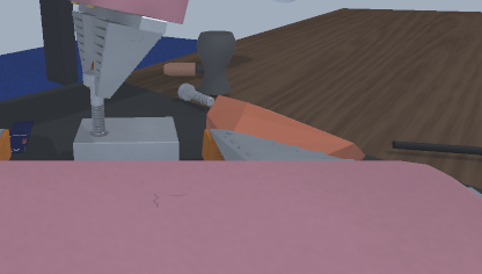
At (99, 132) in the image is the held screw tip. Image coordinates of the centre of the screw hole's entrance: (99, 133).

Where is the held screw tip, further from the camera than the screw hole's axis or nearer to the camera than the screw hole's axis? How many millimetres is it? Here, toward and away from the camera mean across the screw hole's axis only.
0 mm

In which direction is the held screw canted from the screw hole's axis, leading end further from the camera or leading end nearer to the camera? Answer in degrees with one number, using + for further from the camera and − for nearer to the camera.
0
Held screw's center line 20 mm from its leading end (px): (97, 101)
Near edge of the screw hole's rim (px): (99, 136)
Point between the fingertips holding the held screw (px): (97, 91)
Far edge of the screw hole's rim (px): (99, 130)
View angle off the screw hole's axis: 67°
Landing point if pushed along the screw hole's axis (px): (99, 133)
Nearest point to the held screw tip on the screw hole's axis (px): (99, 132)
